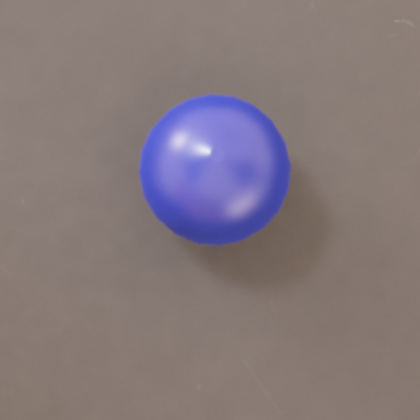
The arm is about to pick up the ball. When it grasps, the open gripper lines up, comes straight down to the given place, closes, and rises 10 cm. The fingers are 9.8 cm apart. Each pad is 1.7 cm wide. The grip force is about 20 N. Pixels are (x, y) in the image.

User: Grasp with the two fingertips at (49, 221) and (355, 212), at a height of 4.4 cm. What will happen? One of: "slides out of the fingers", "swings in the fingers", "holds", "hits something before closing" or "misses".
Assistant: slides out of the fingers
